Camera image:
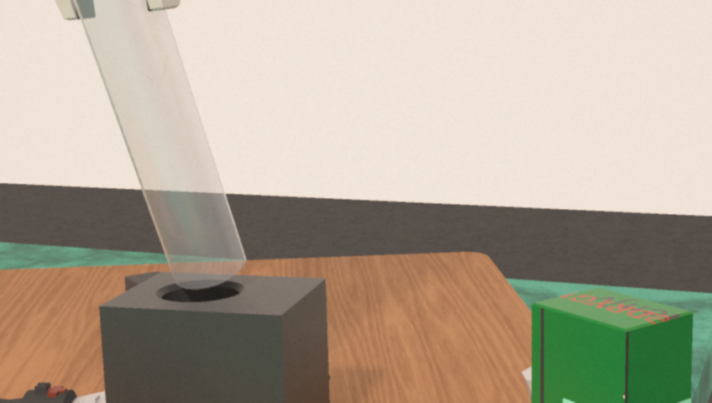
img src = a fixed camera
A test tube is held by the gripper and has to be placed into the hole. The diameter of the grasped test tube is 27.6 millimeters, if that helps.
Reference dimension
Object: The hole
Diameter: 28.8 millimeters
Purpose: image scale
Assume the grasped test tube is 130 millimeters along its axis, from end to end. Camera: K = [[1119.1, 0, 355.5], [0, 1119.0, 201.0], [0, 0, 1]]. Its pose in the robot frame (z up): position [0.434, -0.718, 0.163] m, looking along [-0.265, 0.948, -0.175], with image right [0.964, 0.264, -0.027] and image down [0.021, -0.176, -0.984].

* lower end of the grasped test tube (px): [210, 270]
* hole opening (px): [200, 290]
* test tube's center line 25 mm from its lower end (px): [191, 213]
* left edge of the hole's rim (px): [160, 293]
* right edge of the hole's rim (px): [239, 288]
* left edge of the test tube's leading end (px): [178, 279]
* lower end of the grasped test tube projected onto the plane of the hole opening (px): [211, 285]
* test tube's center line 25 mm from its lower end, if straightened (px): [207, 204]
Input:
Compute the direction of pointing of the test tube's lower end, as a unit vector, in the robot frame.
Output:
[0.11, 0.34, -0.93]
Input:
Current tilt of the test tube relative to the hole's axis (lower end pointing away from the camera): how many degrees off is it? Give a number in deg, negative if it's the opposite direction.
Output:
15.9
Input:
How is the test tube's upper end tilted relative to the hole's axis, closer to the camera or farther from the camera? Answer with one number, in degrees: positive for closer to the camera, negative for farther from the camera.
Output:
15.9
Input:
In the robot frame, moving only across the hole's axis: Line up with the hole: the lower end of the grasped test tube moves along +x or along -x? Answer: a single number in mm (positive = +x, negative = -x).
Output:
-1.1
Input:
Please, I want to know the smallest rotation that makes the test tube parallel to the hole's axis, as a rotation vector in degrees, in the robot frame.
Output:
[-20, 7, 0]
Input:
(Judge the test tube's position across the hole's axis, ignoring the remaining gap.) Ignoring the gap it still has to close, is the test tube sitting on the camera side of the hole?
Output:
No
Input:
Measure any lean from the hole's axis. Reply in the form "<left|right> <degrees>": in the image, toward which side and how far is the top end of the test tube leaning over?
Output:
left 14.0
